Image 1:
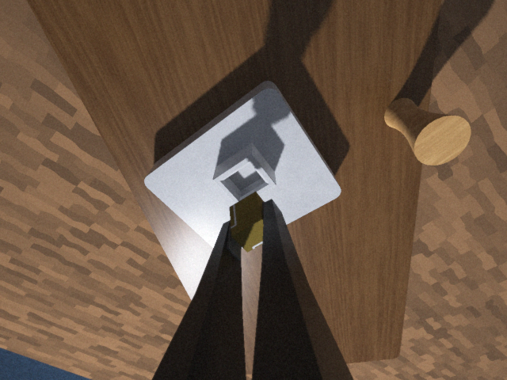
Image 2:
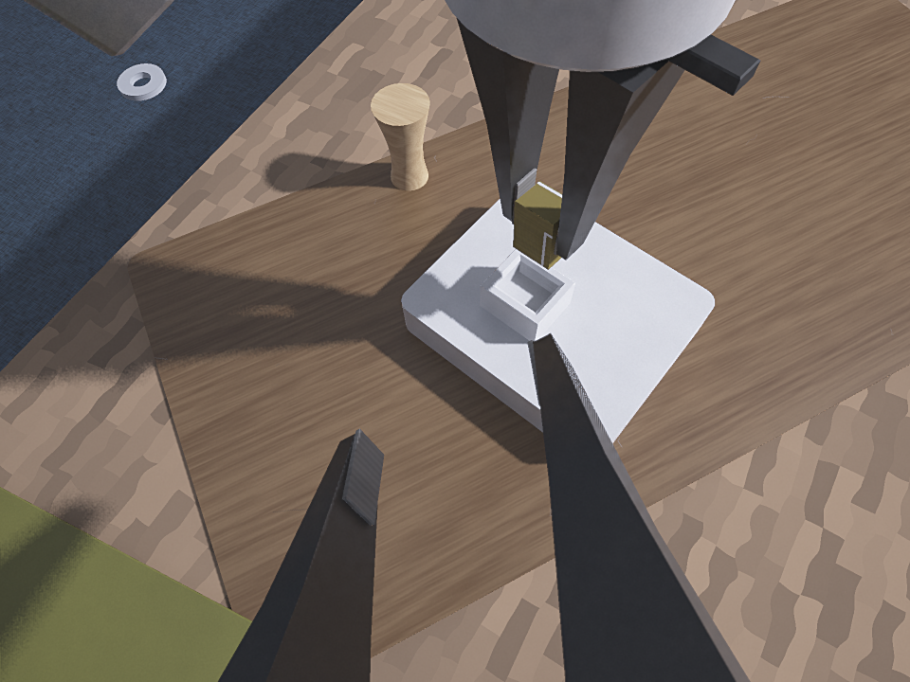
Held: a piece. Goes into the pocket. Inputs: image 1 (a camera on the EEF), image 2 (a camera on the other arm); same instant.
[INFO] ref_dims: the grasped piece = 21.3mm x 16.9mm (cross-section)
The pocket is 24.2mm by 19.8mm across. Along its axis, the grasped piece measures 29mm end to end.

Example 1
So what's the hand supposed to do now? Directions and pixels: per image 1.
Swing the piece's rear end 7 deg left, pivoting on its leading end. Turn it 3 deg counterclockwise, as seen from its rear end. Shift the piece 0.4 cm left and 0.6 cm toward the camera. Then push it straight in.
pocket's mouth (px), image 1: (244,182)
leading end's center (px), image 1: (249,207)
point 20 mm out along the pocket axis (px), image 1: (243,197)
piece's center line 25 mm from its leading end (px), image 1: (253,231)
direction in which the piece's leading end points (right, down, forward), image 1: [-0.12, -0.54, 0.83]
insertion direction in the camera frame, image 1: [0.00, -0.54, 0.84]
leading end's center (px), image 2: (541,248)
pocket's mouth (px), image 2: (527,283)
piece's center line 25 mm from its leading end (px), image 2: (545,209)
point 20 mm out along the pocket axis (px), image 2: (531,260)
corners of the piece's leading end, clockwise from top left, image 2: (512,247), (535,227), (571,249), (548,270)
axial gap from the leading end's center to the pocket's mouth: 2.3 cm
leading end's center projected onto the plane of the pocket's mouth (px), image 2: (537,275)
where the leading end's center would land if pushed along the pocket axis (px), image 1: (249,189)

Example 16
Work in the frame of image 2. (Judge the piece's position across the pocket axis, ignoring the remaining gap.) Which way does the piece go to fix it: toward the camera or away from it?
Toward the camera, 6 mm.

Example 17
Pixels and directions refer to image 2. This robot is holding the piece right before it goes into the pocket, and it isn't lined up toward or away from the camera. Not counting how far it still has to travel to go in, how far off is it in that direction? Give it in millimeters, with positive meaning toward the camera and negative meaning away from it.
-6 mm
